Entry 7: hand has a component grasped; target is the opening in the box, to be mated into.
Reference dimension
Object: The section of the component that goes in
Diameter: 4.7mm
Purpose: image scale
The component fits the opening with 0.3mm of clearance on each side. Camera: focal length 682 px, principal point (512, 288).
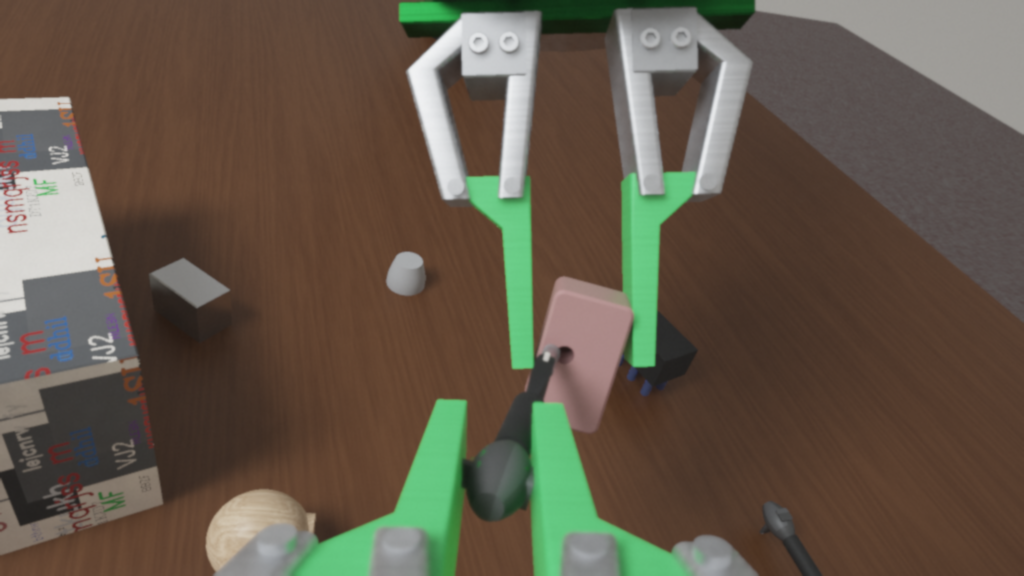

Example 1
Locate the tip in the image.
(551, 352)
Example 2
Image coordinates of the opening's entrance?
(564, 355)
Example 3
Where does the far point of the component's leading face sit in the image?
(551, 360)
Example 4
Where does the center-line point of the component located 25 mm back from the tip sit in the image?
(536, 389)
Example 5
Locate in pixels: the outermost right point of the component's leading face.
(560, 353)
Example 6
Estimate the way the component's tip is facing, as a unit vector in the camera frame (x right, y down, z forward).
[0.20, -0.25, 0.95]
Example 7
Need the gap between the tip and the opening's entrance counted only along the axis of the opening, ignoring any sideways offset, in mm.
3.5 mm
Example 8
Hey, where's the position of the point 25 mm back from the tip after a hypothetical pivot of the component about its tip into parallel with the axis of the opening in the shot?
(548, 389)
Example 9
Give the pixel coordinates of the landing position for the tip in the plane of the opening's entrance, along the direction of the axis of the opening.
(551, 347)
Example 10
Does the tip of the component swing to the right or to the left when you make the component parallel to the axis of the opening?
left
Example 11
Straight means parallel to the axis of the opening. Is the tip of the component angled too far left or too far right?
Too far right
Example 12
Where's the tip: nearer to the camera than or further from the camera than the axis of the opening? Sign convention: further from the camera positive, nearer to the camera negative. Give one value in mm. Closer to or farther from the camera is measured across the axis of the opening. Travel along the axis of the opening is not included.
-2.0
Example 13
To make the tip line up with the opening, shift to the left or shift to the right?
right
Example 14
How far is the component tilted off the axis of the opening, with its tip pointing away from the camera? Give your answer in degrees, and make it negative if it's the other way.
-1
